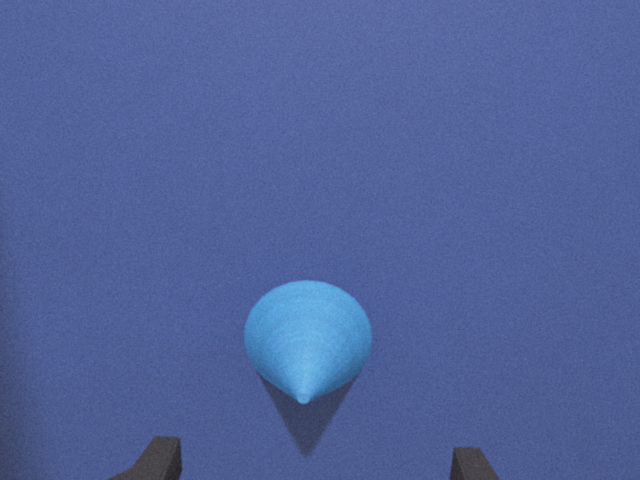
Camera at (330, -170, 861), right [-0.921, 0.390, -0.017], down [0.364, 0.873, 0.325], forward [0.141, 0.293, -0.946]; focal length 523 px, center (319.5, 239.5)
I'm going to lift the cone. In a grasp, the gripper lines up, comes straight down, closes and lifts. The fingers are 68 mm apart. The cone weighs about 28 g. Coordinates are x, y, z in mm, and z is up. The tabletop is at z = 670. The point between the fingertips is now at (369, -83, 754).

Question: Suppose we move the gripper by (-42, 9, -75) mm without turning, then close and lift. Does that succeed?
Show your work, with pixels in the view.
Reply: Open fingertips: (341, 298) and (520, 304)
Their height above the table: 8 mm
Way in: a finger hits the cone at (325, 313).
Answer: No.

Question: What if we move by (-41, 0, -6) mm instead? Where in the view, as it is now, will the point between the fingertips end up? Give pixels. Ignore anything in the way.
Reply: (468, 392)

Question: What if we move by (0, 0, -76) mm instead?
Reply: (320, 317)
